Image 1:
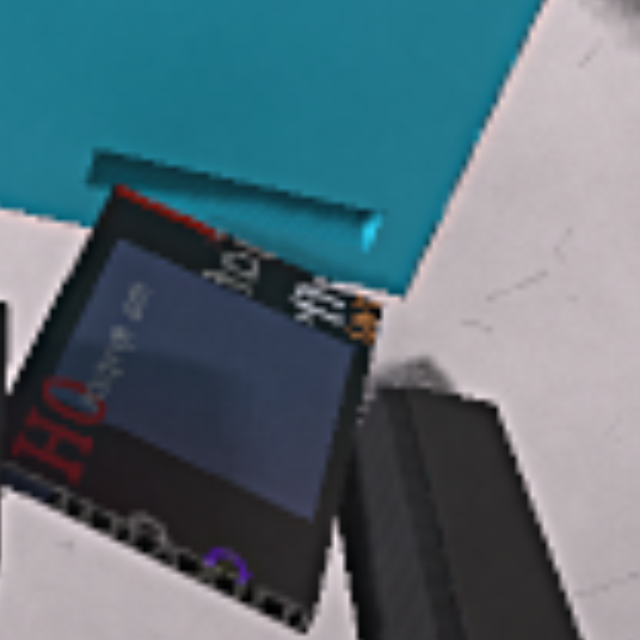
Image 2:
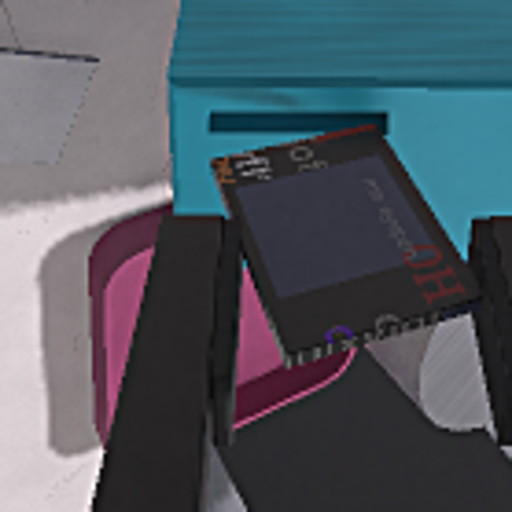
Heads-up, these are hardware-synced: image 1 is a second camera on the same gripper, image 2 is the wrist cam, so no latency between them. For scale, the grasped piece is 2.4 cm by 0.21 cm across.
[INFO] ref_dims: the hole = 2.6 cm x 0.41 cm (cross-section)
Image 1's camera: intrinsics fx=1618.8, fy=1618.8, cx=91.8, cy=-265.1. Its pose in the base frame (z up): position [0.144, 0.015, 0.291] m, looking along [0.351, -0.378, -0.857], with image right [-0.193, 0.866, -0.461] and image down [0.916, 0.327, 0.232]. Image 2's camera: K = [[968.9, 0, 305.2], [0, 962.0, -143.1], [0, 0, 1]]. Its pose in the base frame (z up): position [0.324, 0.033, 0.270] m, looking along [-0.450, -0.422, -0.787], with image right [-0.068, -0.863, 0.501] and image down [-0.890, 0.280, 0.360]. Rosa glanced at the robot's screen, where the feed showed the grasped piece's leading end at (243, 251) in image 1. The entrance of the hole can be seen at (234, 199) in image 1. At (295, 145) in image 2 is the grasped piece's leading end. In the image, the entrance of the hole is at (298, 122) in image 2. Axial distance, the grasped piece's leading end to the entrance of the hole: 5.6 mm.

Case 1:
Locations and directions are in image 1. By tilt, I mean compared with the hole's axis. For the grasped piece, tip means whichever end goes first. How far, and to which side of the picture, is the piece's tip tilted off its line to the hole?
17° to the right

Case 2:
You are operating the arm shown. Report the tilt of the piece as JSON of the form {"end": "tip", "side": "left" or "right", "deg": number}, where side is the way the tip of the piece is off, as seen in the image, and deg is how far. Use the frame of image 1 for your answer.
{"end": "tip", "side": "right", "deg": 17}

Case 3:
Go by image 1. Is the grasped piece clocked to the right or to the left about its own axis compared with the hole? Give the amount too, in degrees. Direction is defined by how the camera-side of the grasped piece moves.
0°

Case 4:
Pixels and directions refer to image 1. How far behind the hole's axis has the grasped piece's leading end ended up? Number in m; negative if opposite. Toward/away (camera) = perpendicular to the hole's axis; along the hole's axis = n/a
+0.0007

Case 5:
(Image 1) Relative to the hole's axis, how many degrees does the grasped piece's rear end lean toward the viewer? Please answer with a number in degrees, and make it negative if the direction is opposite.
+8
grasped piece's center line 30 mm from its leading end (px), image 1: (147, 519)
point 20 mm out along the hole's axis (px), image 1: (259, 377)
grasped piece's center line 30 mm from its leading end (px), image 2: (382, 317)
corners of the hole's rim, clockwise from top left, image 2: (207, 110), (389, 111), (387, 134), (207, 133)
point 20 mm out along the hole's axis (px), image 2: (298, 227)
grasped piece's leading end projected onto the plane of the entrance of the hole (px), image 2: (295, 119)
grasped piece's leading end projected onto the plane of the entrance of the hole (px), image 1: (237, 206)
